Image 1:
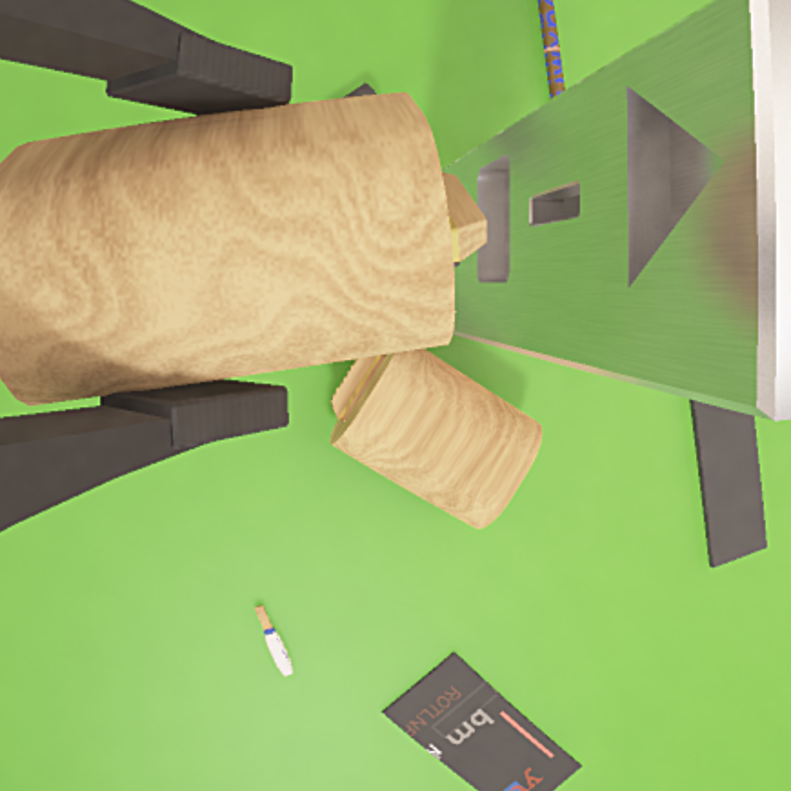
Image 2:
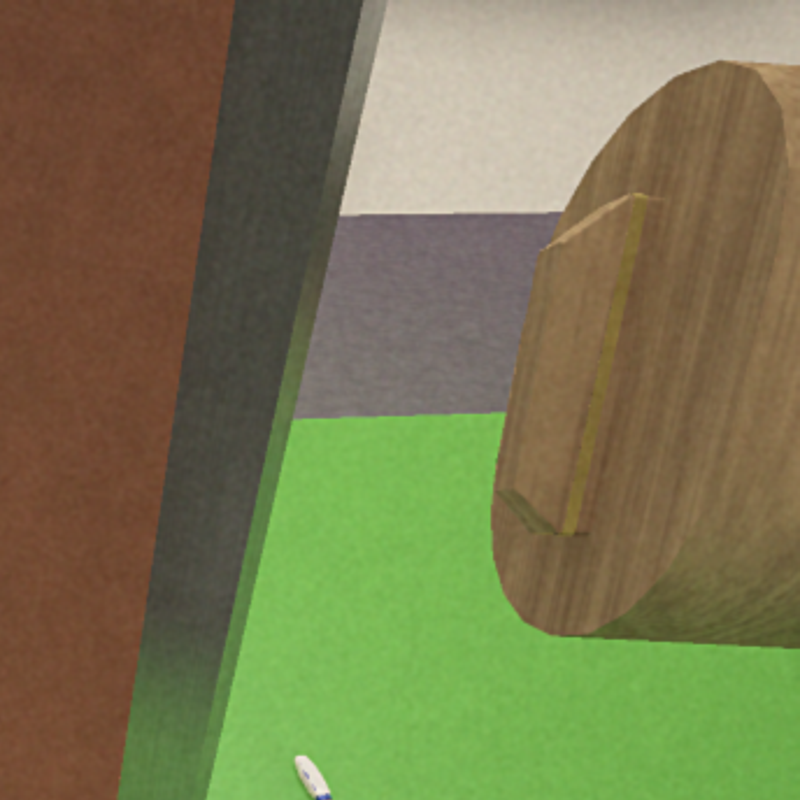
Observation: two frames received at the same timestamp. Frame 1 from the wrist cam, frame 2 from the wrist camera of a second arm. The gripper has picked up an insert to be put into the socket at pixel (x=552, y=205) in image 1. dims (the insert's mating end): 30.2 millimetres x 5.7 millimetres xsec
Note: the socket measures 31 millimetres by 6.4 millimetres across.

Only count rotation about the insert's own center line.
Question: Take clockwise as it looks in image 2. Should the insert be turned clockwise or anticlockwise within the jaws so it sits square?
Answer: Clockwise

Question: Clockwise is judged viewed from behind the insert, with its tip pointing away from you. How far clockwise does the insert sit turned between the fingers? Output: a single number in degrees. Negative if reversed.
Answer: 25.9

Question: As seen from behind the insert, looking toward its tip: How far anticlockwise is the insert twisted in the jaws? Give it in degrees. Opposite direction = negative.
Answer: -25.9

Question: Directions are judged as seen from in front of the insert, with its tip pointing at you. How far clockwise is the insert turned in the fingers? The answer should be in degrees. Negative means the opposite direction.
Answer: -25.9
